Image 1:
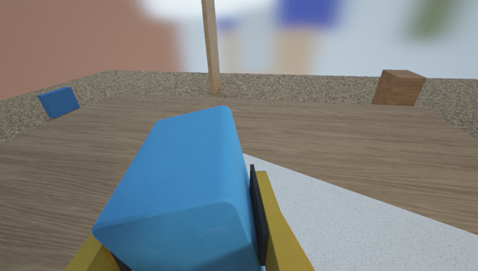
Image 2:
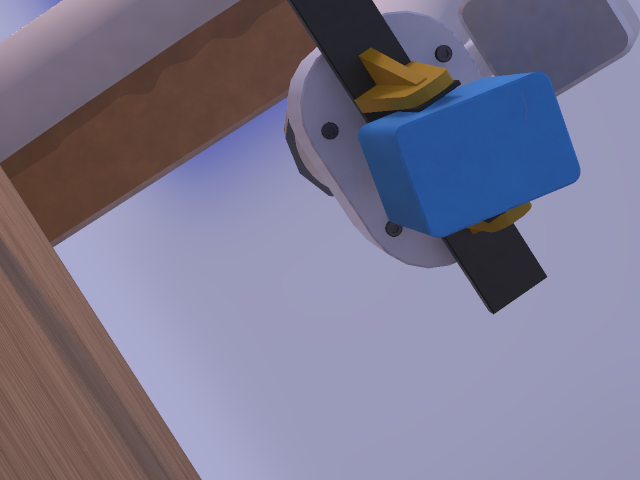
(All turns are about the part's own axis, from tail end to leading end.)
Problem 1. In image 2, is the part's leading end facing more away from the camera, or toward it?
Toward

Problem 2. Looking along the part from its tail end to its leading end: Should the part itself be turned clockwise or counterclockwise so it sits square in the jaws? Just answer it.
Clockwise

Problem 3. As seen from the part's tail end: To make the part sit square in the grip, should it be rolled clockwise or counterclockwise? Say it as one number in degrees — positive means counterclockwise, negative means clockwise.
-13

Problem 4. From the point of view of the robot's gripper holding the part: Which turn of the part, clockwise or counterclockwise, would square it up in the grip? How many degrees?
Clockwise, 13°
